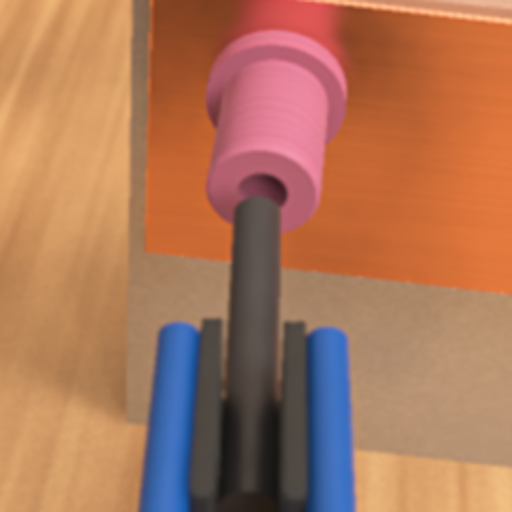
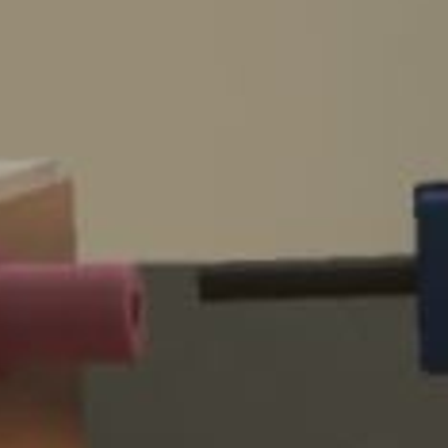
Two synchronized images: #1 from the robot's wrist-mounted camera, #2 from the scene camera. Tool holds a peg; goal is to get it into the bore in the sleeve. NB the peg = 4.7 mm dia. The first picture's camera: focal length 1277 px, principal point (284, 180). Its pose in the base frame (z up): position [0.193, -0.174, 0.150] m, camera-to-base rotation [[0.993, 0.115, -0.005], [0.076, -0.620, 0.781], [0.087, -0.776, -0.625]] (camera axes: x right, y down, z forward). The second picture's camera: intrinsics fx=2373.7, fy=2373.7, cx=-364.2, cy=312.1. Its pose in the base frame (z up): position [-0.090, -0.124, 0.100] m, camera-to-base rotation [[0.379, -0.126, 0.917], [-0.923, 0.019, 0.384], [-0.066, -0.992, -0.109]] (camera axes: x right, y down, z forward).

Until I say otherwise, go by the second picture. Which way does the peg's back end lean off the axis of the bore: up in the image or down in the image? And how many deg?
up, 1°
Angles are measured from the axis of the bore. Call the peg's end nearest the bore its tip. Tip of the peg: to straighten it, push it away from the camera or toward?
Away
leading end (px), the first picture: (257, 215)
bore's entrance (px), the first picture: (262, 193)
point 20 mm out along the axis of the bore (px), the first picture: (243, 329)
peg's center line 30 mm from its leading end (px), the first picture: (249, 457)
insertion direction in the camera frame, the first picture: [0.08, -0.62, 0.78]
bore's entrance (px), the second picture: (136, 312)
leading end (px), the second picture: (199, 282)
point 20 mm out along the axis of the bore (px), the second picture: (310, 309)
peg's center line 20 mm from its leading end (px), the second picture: (379, 276)
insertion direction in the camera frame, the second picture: [-0.92, 0.02, 0.38]
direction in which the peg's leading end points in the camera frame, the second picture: [-0.95, 0.03, 0.32]
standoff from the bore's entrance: 7.6 mm
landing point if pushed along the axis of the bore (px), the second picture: (134, 284)
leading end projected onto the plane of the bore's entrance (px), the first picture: (264, 167)
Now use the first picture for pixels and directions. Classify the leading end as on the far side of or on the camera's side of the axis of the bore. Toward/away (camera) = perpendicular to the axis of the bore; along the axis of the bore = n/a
camera's side
